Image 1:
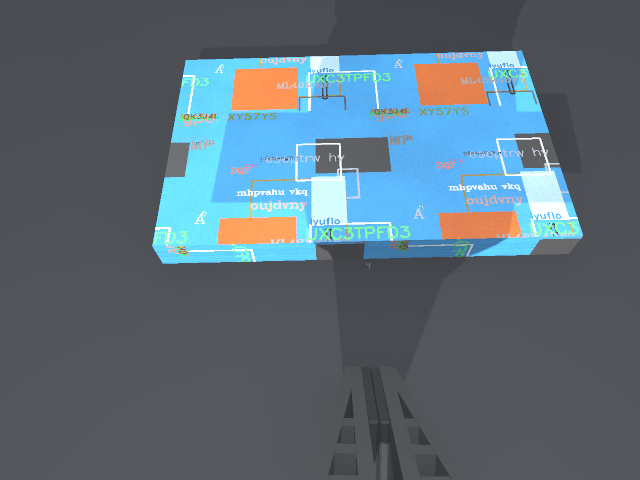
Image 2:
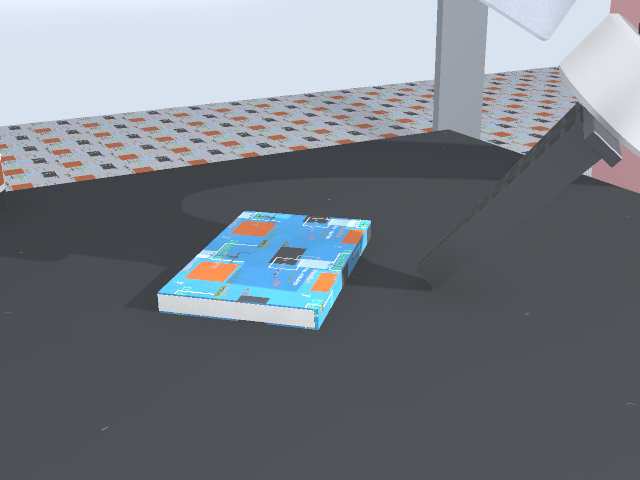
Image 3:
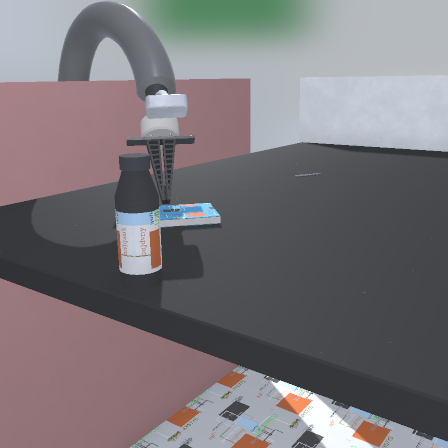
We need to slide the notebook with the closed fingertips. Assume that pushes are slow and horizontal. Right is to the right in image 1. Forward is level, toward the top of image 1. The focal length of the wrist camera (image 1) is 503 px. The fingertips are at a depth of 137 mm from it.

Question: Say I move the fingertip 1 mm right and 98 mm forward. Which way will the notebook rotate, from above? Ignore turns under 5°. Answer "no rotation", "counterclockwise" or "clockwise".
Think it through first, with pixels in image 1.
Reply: The push goes from [369, 393] to [359, 126].
In image 1, it goes mostly up.
The center of mass is at [358, 147].
The push's line passes through the center of mass.
Pushing up, through the center of mass, slides it with almost no turn.
Answer: no rotation
